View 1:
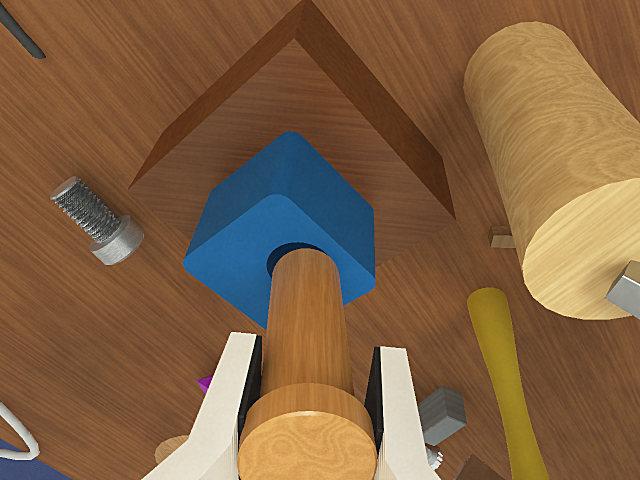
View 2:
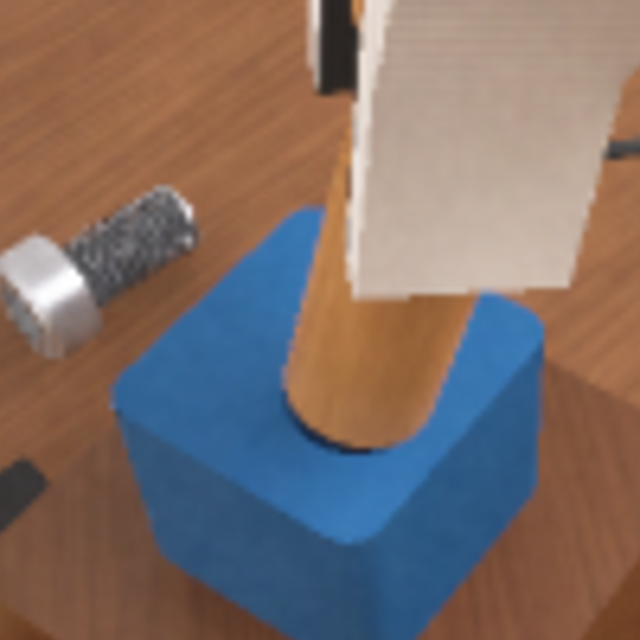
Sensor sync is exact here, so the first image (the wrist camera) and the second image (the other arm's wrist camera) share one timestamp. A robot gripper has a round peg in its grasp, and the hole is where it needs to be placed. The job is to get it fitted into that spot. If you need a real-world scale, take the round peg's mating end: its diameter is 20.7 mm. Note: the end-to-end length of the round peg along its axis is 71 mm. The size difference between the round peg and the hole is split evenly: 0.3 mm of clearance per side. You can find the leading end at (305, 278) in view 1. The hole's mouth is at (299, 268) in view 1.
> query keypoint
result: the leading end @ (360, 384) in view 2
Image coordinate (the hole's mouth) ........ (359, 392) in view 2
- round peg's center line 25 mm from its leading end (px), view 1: (306, 325)
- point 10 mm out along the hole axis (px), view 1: (296, 290)
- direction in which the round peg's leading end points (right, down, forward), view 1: [-0.03, -0.43, 0.90]
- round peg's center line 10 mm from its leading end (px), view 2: (375, 339)
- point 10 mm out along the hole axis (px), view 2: (355, 345)
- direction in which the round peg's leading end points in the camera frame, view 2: [-0.24, 0.55, 0.80]
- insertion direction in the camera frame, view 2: [0.02, 0.60, 0.80]
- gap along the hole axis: 4.5 mm
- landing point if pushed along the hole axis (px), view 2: (362, 405)
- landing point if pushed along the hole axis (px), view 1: (307, 268)
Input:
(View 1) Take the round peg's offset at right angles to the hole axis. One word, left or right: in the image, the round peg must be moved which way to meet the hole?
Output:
left
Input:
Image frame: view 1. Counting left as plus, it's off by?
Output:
-2.2 mm
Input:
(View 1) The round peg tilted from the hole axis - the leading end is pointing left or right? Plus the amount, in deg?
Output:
4 degrees left
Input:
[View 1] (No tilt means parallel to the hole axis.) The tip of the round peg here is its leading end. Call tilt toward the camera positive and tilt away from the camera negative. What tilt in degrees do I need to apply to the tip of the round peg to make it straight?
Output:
+15°
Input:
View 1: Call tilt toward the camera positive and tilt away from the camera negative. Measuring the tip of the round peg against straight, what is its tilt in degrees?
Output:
-15°
